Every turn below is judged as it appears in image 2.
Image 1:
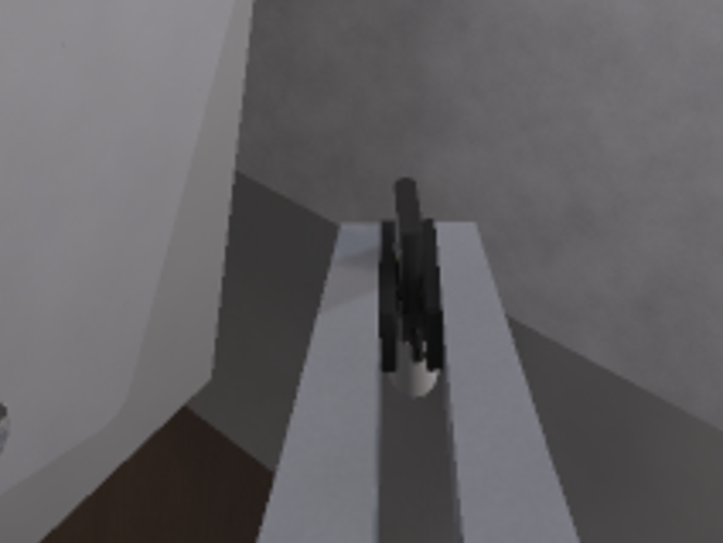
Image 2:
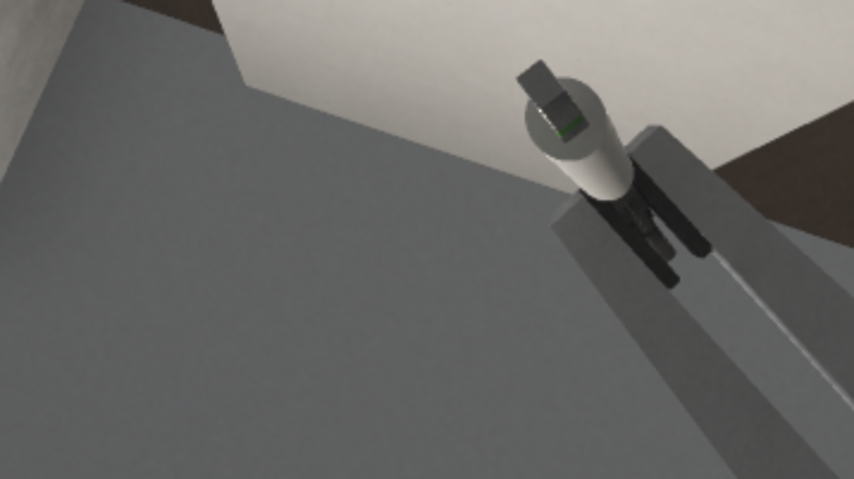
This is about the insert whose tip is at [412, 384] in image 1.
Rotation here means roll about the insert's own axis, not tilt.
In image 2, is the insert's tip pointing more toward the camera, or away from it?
toward
